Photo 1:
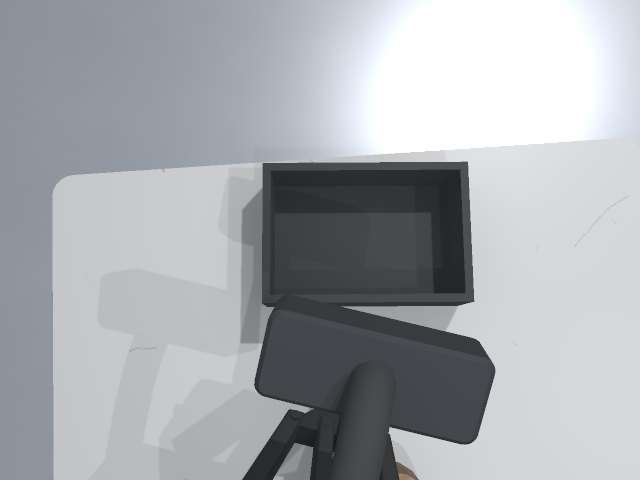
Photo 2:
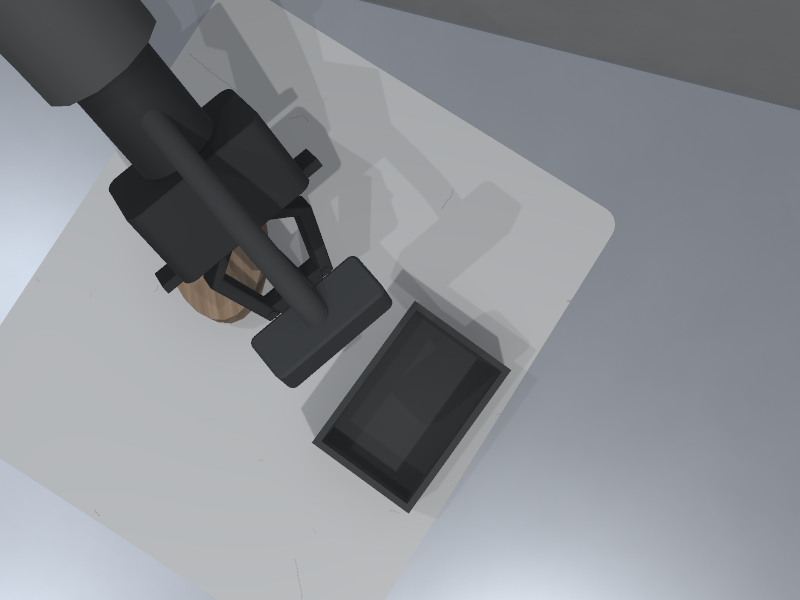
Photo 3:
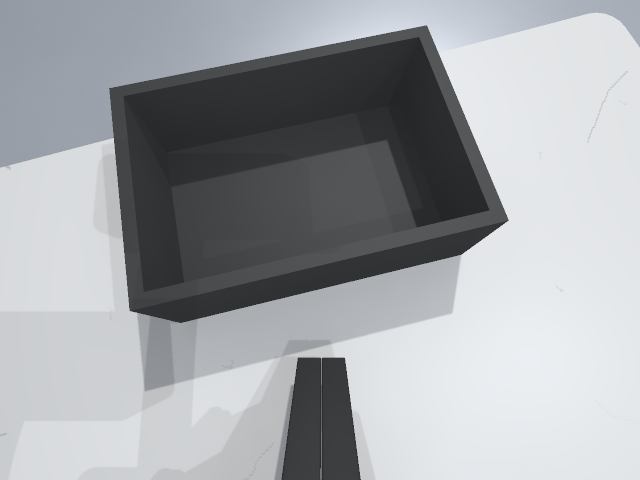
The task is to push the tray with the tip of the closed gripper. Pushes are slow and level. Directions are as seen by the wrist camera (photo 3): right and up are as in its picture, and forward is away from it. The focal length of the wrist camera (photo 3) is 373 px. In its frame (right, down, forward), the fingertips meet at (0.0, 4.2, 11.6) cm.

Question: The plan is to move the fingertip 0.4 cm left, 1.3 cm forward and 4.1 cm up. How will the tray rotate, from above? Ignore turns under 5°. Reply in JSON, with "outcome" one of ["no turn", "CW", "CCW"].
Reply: {"outcome": "no turn"}

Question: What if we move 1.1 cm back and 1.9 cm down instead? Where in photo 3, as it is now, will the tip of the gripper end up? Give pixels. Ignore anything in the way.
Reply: (321, 455)

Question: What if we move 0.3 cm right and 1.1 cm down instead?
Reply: (332, 409)

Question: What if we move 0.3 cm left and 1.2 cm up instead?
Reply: (311, 333)

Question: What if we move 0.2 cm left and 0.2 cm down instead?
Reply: (313, 381)

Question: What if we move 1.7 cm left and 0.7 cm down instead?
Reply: (266, 397)
